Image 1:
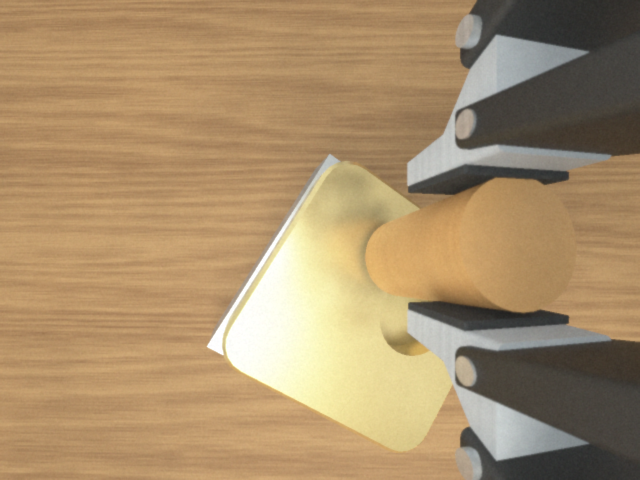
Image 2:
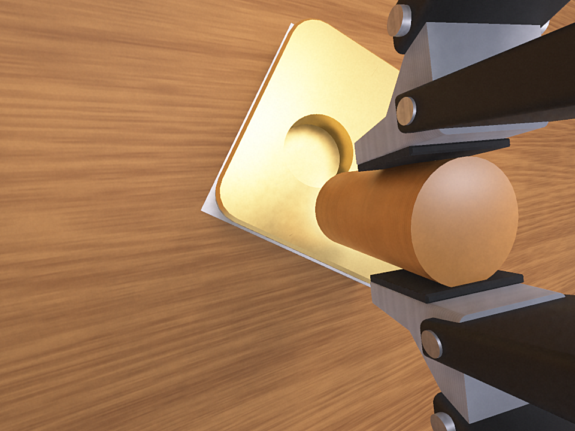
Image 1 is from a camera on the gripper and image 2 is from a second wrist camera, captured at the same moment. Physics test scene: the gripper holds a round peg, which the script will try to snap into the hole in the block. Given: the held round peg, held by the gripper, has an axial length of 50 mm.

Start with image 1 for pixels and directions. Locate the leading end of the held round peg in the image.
(401, 257)
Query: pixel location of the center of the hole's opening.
(414, 318)
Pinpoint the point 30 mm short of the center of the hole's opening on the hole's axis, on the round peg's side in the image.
(471, 343)
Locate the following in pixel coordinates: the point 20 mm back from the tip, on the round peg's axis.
(433, 253)
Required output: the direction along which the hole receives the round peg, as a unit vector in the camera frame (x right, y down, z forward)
[-0.23, 0.00, 0.97]
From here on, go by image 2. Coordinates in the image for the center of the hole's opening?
(319, 150)
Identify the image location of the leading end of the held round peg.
(349, 208)
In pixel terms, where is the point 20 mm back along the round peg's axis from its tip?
(381, 212)
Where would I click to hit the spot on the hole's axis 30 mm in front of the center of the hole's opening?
(359, 126)
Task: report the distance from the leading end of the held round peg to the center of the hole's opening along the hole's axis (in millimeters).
4.0
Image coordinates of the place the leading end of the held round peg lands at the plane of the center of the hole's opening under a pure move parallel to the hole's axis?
(344, 209)
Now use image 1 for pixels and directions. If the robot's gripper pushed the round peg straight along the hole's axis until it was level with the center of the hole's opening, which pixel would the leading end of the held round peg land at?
(396, 257)
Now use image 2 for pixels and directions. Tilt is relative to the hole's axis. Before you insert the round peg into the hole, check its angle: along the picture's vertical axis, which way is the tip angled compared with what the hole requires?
Up
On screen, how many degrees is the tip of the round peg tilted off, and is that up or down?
5°, up
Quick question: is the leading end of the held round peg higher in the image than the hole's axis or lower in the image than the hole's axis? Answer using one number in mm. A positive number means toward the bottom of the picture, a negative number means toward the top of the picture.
+22.7
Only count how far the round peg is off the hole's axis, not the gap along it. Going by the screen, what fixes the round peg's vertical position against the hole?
Bring it higher
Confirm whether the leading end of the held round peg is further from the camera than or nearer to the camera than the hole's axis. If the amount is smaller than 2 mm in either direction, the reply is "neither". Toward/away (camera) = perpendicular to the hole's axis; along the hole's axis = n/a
Further
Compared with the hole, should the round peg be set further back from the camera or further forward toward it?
Further forward
